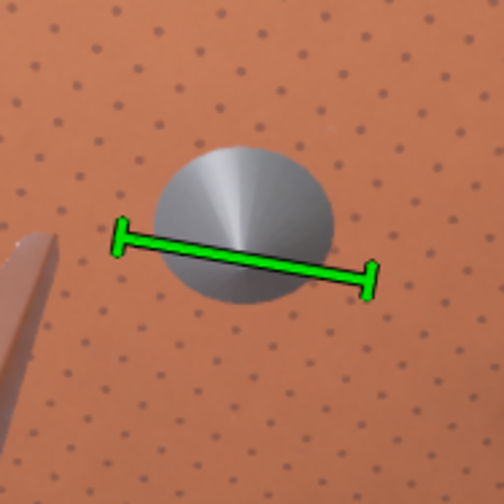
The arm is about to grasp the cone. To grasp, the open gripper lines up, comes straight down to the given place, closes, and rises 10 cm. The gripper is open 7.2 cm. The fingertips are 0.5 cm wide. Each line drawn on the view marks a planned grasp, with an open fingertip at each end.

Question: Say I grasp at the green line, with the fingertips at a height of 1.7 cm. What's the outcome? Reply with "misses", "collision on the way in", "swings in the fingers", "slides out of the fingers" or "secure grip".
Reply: slides out of the fingers
